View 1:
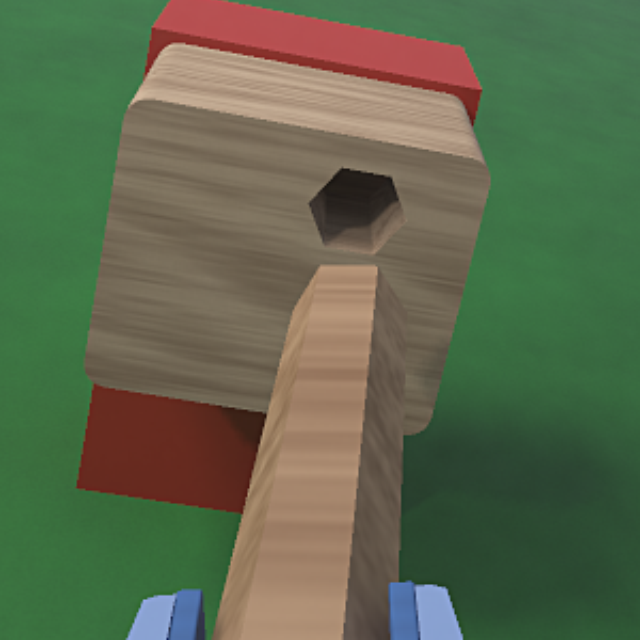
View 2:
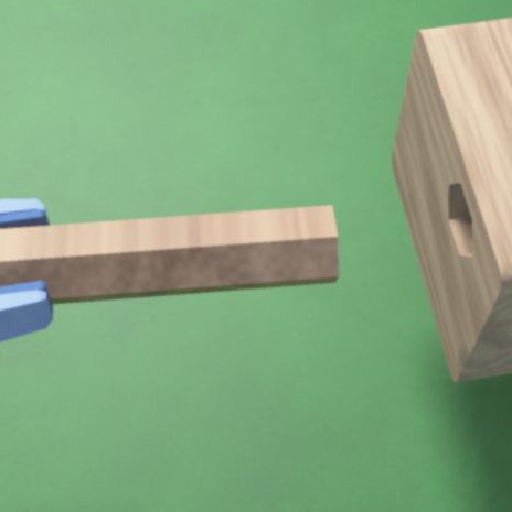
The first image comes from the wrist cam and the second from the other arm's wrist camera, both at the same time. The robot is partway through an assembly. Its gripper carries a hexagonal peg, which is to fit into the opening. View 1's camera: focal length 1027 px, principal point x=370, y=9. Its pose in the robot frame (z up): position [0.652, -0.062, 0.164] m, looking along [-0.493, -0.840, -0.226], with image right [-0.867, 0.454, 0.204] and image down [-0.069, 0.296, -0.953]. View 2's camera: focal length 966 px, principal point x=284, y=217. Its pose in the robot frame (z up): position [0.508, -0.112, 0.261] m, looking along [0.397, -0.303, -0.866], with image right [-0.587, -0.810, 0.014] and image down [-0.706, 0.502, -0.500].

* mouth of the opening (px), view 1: x=357, y=211
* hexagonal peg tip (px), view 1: x=349, y=311
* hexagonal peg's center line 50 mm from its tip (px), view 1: x=314, y=565
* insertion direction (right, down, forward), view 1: [-0.04, -0.24, 0.97]
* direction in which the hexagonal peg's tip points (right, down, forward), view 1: [0.05, -0.22, 0.97]
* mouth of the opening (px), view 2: x=460, y=219
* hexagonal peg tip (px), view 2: x=333, y=244
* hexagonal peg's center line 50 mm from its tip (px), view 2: x=87, y=262
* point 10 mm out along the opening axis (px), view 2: x=412, y=227
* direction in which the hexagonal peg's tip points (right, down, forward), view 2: [1.00, -0.07, 0.06]
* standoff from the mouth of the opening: 25.8 mm
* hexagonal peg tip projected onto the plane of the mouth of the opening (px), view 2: x=455, y=225
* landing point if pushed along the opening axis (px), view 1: x=347, y=232
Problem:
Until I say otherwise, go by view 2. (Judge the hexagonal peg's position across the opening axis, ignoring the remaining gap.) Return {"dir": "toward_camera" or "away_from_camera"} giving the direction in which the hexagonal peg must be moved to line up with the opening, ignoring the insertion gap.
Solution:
{"dir": "toward_camera"}
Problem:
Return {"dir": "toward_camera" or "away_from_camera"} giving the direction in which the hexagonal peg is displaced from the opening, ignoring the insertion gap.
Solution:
{"dir": "away_from_camera"}
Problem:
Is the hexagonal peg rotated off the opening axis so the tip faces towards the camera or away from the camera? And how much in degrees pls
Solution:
towards, 2°
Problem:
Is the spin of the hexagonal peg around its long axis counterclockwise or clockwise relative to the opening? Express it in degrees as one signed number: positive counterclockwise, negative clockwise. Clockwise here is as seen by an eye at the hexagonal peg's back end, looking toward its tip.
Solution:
13
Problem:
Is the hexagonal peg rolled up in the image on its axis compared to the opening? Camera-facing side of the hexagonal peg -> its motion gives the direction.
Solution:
yes
